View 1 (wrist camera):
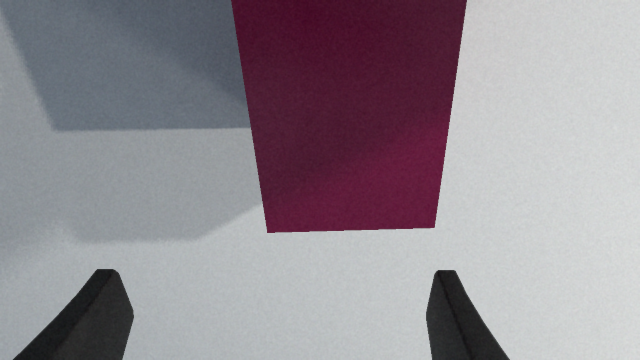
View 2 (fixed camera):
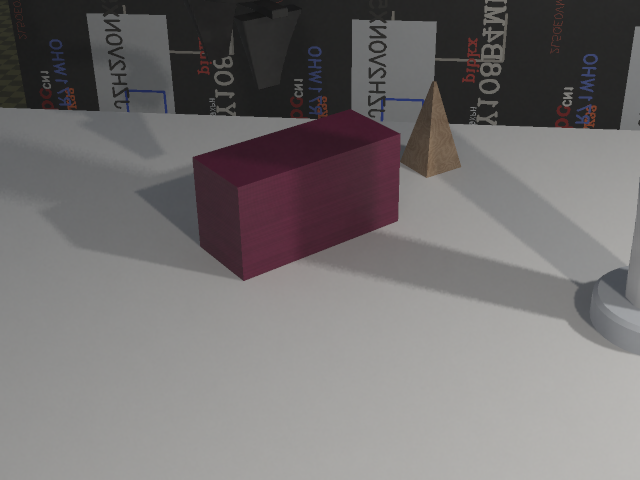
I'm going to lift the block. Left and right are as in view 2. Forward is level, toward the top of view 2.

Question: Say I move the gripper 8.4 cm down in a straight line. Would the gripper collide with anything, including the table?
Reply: Yes.
